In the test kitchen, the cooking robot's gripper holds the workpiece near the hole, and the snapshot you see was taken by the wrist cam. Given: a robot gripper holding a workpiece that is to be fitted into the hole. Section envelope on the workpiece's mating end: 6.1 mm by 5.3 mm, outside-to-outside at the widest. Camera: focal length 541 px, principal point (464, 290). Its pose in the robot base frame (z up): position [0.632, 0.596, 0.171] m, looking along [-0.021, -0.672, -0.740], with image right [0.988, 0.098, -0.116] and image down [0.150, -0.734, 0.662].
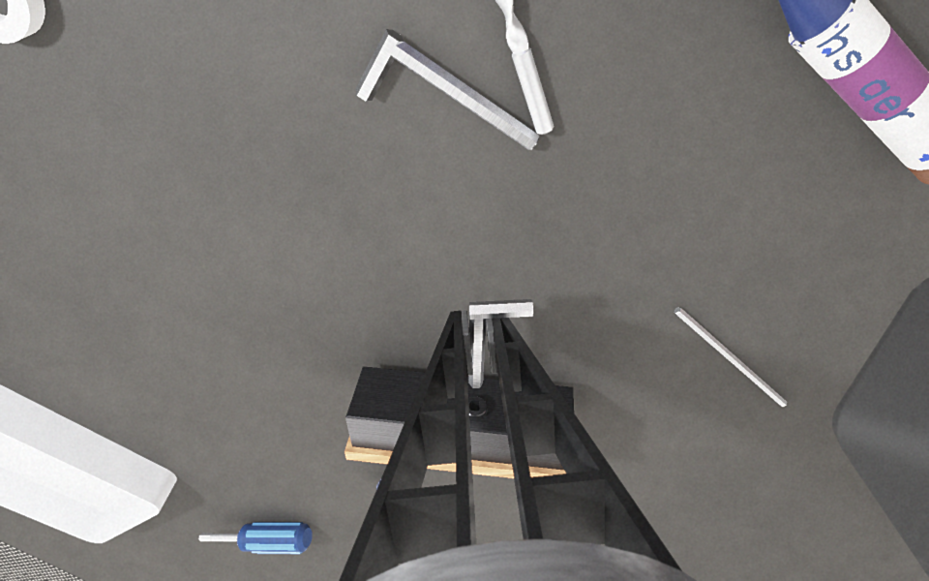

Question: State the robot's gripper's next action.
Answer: Swing the workpiece's rear end 10.7° away from the viewer, pivoting on its tip. Twist it 10.3° clockwise, as seen from its rear end. Move the workpiece 4 mm toward the viewer. Then guide it straight in.
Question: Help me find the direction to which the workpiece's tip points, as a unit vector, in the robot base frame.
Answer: [0.08, -0.98, -0.19]
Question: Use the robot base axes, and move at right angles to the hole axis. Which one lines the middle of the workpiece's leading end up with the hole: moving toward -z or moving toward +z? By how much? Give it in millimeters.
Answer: 4 mm +z
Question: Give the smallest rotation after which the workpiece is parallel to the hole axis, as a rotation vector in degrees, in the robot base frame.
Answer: [-11, -1, 1]
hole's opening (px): (475, 405)
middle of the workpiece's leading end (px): (475, 383)
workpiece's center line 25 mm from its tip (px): (476, 353)
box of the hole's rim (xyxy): [468, 400, 481, 411]
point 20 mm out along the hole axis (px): (476, 376)
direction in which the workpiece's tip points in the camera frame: [0.00, 0.61, 0.79]
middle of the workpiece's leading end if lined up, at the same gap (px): (475, 390)
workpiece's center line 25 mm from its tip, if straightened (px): (477, 344)
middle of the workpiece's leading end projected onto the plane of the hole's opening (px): (475, 398)
